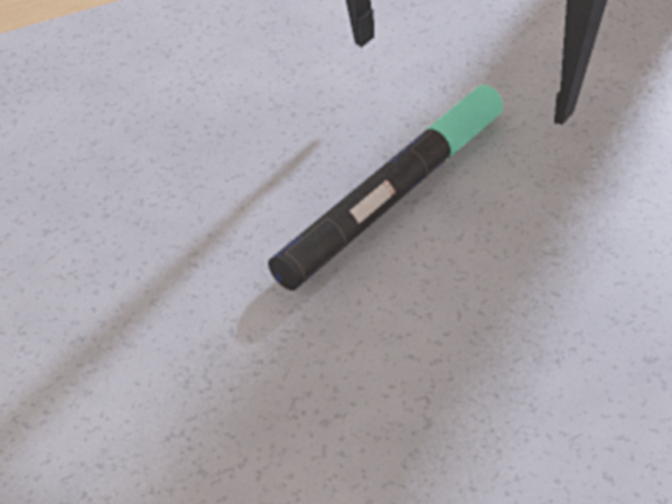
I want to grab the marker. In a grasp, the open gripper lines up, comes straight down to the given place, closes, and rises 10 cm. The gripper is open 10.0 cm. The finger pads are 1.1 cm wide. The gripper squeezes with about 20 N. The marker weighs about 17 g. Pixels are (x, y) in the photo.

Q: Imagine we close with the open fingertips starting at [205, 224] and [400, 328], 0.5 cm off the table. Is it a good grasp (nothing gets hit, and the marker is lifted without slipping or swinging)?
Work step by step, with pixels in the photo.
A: Way in: clear.
The fingers overlap it by 1.1 cm from their tips.
Width at the pads: 1.5 cm
Once gripped, the pads press on it head-on.
Weight: about 17 g
Center of mass: [394, 179], 6.5 cm horizontally from the middle of where it's gripped
The pads can hold that.
Answer: Yes.
